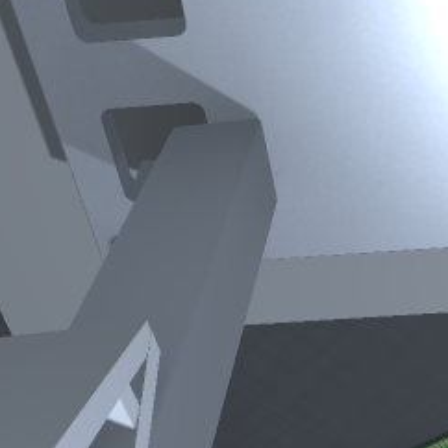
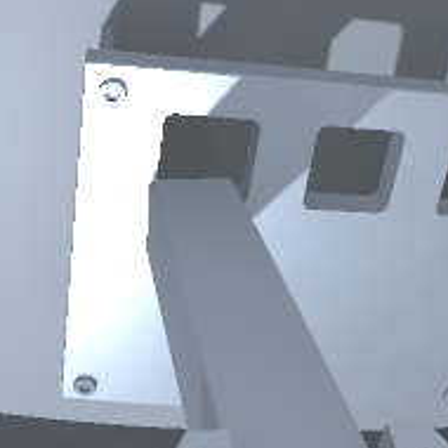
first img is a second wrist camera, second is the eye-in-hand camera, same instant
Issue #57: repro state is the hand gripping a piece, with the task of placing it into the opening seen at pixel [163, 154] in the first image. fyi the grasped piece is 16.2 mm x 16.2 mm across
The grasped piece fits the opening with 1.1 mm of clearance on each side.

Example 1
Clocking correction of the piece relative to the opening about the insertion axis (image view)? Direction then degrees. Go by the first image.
CW 4 deg
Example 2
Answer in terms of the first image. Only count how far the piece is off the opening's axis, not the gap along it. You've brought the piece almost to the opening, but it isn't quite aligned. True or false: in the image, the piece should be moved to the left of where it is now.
True
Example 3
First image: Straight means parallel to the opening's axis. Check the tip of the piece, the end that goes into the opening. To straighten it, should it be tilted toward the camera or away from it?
Toward the camera
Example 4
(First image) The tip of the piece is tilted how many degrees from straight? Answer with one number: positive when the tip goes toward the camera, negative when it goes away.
-4°
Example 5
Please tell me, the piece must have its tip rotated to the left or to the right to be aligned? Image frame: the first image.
To the left.
